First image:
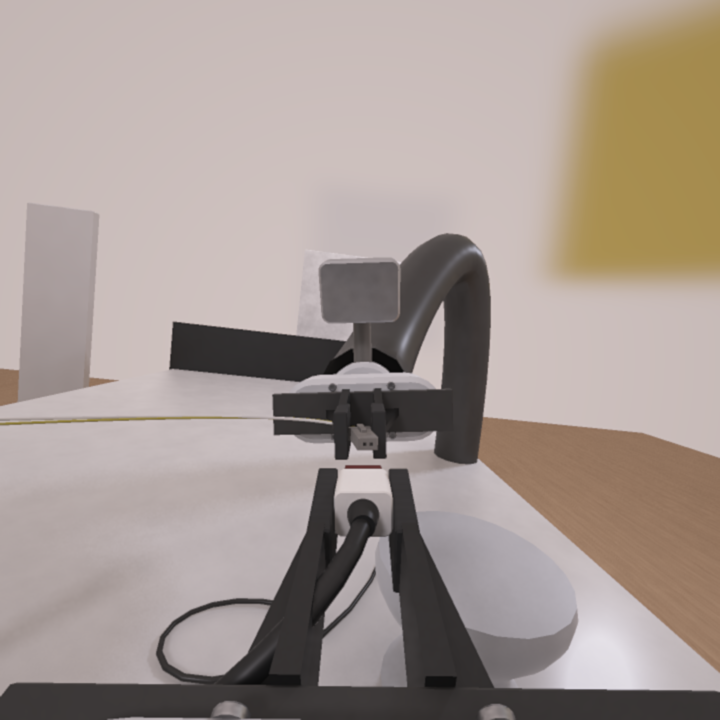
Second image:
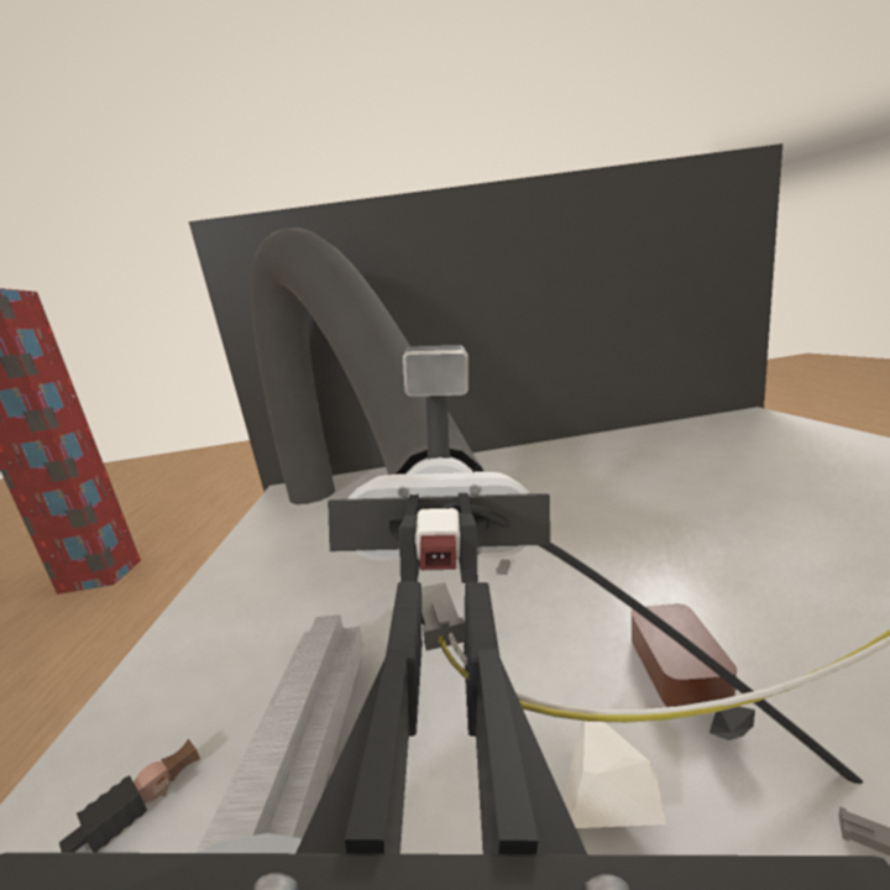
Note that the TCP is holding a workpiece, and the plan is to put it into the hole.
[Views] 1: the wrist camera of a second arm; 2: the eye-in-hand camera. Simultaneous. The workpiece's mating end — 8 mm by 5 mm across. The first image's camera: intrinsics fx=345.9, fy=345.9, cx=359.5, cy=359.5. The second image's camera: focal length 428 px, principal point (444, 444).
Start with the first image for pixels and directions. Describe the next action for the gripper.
Tilt the workpiece's rear end 12° right, pivoting on its tip. Shift the workpiece 1.9 mm left and 4.4 mm away from the camera. Then slide it straight in.
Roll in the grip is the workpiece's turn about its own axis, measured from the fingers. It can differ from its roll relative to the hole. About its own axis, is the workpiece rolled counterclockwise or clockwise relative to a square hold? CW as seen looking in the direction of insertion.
counterclockwise
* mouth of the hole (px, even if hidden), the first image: (363, 478)
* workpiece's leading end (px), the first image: (367, 444)
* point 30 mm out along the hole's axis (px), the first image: (363, 449)
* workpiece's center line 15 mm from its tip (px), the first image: (359, 434)
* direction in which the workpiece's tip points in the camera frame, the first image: [0.20, 0.05, -0.98]
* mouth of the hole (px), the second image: (438, 559)
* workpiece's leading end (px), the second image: (430, 592)
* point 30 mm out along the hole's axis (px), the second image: (438, 625)
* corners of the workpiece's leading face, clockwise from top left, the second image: (415, 587), (445, 581), (446, 597), (416, 603)
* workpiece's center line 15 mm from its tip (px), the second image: (443, 631)
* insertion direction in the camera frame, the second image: [-0.01, -0.31, 0.95]
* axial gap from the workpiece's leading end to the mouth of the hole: 22.6 mm
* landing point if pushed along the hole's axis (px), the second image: (432, 547)
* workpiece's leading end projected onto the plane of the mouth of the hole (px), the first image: (368, 464)
